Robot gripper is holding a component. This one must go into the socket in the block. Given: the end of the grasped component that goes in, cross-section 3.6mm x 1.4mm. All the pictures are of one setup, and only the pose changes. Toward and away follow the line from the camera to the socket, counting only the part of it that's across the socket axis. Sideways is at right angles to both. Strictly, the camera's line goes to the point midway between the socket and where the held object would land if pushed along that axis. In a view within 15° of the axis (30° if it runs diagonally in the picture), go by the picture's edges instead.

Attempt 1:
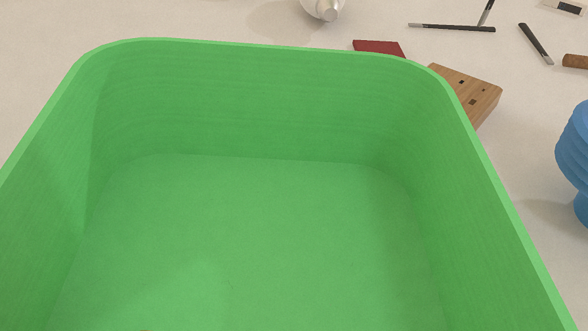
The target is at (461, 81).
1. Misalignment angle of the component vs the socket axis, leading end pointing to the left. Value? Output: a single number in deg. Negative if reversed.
6

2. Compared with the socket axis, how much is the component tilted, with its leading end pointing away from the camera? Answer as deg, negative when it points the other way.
14

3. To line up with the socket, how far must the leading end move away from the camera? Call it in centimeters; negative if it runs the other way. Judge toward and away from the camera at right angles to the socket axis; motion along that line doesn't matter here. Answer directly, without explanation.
0.21

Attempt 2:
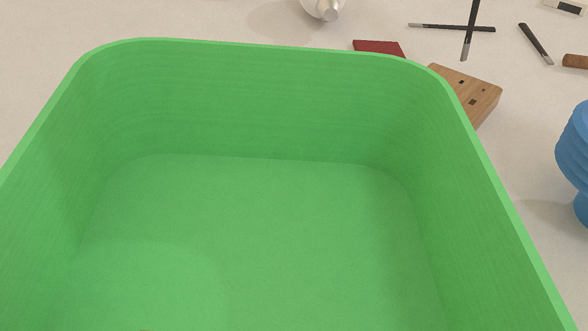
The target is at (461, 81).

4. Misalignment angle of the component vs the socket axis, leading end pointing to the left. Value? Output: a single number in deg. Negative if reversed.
-5

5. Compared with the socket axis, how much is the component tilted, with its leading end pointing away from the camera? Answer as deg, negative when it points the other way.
-3

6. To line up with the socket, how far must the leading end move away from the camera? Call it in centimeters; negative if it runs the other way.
-0.43

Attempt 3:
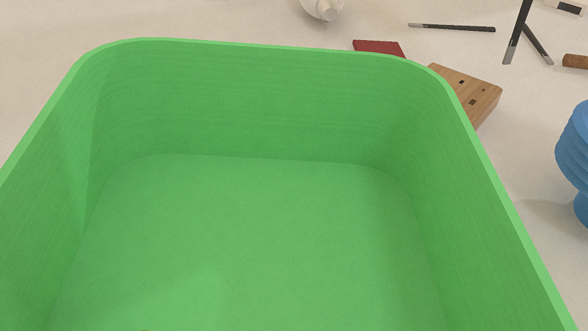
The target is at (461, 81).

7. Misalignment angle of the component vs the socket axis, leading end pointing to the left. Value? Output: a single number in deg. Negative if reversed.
-2

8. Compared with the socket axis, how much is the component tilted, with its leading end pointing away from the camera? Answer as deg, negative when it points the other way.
-1

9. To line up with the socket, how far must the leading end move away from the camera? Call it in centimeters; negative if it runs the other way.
0.45

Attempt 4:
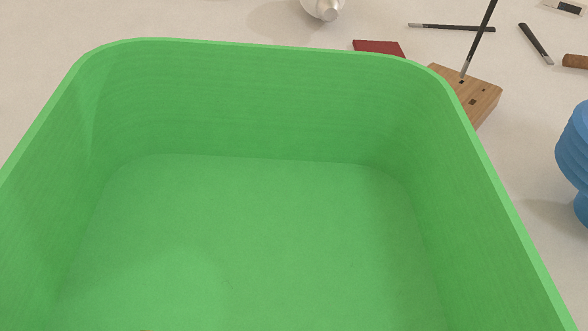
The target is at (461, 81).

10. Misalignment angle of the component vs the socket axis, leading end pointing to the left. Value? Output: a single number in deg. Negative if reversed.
5

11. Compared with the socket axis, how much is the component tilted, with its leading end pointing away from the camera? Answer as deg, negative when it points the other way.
-3

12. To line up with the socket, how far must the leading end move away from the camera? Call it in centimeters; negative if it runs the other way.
0.29

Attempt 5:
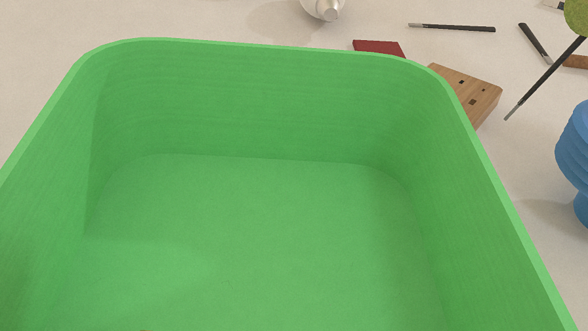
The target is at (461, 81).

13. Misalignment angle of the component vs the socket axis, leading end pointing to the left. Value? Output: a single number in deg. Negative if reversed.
19

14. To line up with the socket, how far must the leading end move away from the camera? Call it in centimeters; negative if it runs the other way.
2.51

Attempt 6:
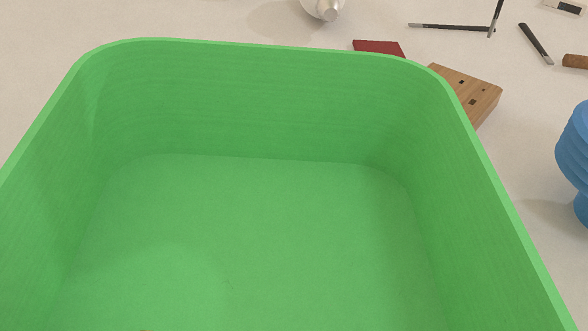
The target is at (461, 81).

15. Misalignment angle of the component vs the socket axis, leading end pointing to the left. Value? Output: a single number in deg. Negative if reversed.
-1

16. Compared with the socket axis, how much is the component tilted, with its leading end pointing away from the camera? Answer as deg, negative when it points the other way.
-1

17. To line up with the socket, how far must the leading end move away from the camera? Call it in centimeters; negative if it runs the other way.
-0.31

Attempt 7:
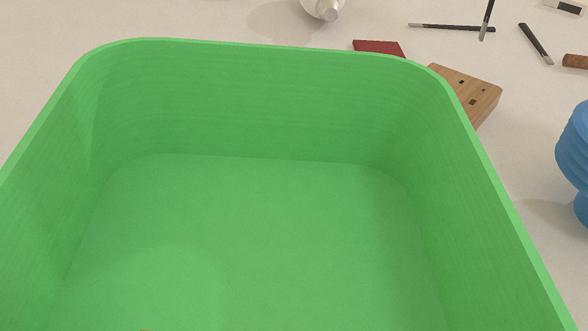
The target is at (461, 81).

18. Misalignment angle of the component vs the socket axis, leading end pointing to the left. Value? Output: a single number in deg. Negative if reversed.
-2

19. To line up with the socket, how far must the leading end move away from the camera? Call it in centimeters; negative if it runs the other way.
0.07
